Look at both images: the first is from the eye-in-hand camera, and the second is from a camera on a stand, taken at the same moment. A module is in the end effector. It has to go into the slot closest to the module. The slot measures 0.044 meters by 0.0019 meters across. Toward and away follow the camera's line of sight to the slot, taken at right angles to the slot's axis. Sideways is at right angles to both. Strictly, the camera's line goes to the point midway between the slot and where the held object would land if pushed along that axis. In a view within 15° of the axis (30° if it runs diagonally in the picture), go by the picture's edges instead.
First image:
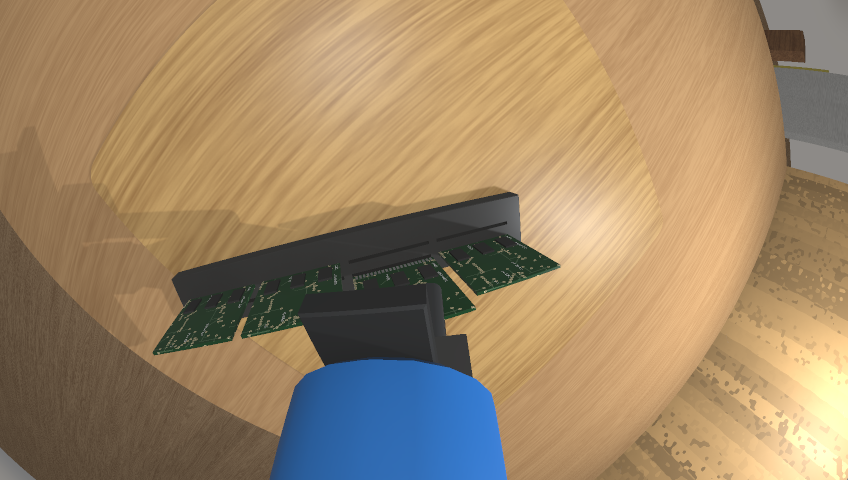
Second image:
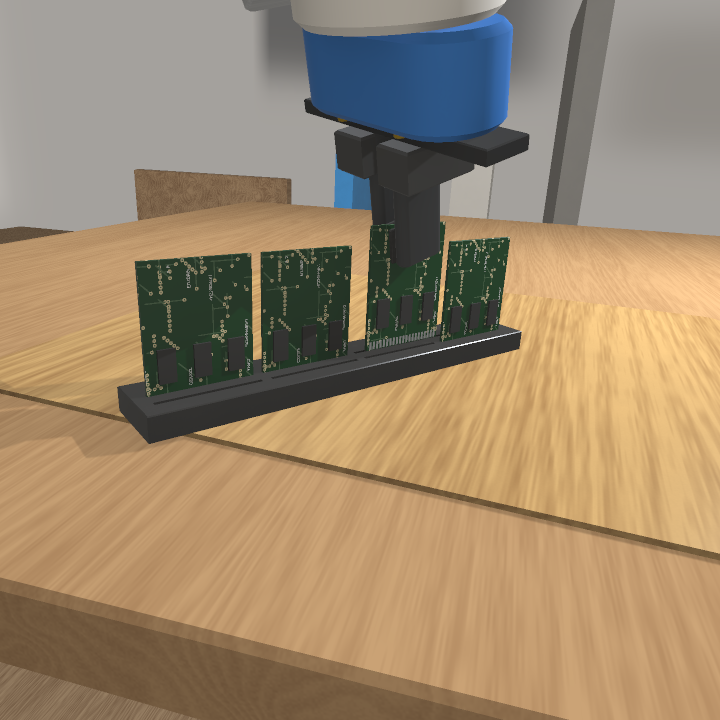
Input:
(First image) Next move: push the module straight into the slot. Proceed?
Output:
Yes. It's lined up and straight, so slide it straight in.
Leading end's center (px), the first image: (393, 268)
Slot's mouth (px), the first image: (392, 265)
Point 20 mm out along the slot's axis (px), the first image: (399, 281)
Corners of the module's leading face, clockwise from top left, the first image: (353, 276), (431, 256), (432, 259), (353, 279)
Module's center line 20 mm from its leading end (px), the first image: (401, 284)
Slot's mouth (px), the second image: (401, 350)
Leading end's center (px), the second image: (401, 343)
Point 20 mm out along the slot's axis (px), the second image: (404, 309)
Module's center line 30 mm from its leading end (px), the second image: (405, 281)
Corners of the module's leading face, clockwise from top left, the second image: (365, 350), (432, 335), (435, 336), (367, 351)
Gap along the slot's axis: 3.4 mm
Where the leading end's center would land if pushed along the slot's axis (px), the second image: (401, 350)
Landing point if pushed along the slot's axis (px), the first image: (392, 265)
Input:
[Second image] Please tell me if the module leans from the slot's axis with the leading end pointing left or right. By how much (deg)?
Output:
0°
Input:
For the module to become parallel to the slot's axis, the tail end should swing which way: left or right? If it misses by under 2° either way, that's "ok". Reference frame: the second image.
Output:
ok
